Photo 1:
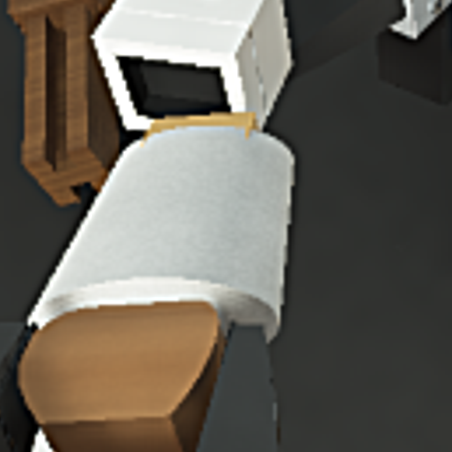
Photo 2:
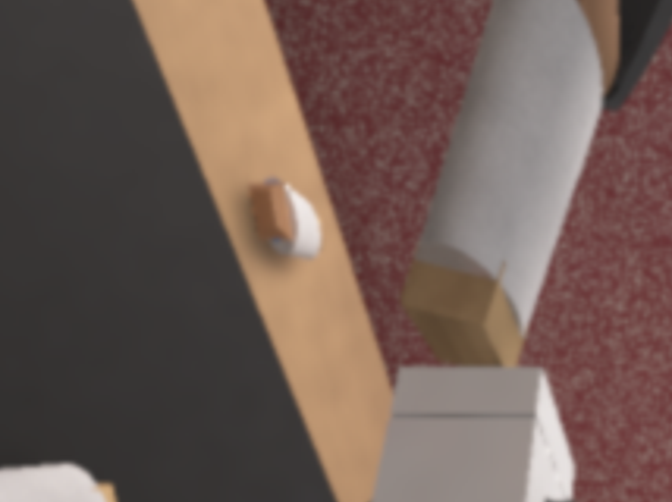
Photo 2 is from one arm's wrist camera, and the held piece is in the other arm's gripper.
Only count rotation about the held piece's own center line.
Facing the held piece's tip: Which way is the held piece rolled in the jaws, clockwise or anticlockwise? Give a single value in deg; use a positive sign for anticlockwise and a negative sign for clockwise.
-5
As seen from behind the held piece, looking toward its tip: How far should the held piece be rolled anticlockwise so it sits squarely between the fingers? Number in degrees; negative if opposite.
-5
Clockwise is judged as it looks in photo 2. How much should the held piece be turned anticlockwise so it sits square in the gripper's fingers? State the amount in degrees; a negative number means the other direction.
5
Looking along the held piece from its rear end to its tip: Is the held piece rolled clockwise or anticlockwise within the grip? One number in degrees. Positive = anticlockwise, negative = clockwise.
5
